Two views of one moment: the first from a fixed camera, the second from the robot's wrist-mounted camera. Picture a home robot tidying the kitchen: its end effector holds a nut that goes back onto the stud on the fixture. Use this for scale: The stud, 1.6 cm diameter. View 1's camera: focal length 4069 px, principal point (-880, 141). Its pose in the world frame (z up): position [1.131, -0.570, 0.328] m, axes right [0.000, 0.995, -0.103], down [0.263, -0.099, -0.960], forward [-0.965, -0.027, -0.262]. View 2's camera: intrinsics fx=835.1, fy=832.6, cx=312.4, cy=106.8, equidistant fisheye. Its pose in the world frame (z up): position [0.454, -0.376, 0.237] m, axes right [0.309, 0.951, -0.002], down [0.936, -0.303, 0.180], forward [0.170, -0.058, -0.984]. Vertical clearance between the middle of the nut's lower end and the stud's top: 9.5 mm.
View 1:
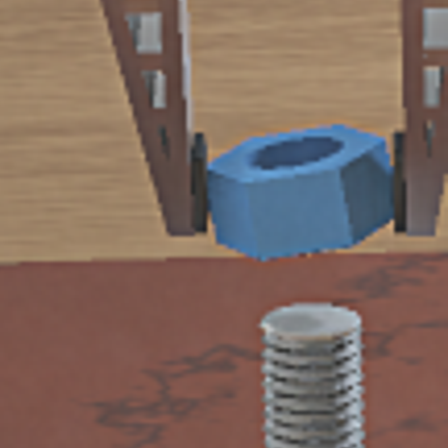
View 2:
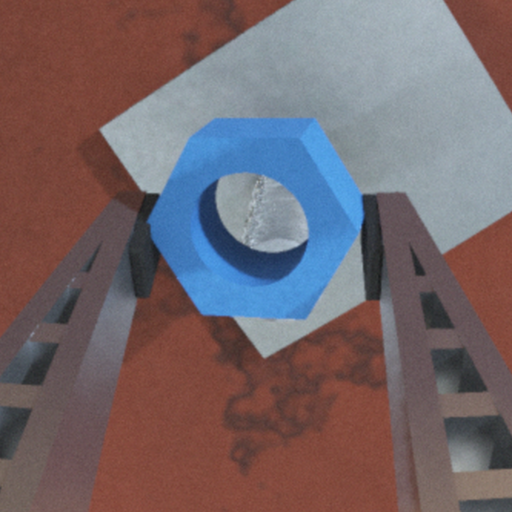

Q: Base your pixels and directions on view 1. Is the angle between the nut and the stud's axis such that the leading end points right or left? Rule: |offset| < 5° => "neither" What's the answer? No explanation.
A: right
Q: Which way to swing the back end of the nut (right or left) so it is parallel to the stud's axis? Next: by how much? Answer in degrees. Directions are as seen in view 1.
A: 8° right
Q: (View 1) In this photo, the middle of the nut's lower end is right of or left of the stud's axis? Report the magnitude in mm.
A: 0.1 mm left
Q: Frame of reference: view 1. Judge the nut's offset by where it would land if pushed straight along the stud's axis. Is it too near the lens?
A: No
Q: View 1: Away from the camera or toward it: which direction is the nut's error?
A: Away from the camera.
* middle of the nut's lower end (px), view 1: (307, 230)
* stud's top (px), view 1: (310, 318)
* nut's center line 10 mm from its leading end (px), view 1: (297, 173)
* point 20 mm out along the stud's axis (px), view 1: (307, 200)
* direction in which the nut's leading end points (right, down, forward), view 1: [0.24, 0.95, 0.22]
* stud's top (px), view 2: (278, 283)
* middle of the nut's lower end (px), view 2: (268, 201)
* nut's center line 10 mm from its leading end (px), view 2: (254, 222)
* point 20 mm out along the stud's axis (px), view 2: (273, 335)
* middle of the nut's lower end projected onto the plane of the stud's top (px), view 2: (271, 184)
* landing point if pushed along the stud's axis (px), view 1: (309, 285)
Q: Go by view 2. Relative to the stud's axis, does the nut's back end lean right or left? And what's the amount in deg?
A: 8° left
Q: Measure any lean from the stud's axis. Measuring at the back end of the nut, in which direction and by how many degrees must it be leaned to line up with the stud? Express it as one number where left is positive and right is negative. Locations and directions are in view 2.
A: -8°
